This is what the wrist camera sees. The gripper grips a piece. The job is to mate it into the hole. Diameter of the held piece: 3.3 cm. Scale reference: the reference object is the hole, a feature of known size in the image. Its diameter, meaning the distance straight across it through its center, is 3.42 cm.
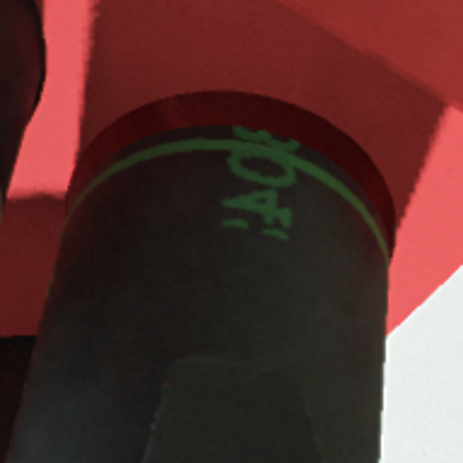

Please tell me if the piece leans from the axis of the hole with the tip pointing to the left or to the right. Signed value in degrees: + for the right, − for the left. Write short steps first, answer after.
Tip at (225,258)
10 mm back along its center line: (215,328)
If it were straight, that would be at (214,329)
The difference has a component of 0.0 px to the right
At about 10.35 px/mm, that's 0.0 / 10.35 = 0.0 mm
Its tail end leans asin(0.0 / 10) = 0° that way
Final answer: 0
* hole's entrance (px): (229,231)
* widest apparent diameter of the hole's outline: 333 px
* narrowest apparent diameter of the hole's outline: 255 px
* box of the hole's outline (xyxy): [65, 90, 396, 348]
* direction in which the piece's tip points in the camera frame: [0.12, -0.79, 0.59]
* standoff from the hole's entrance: 4.5 mm
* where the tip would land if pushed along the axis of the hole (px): (229,228)
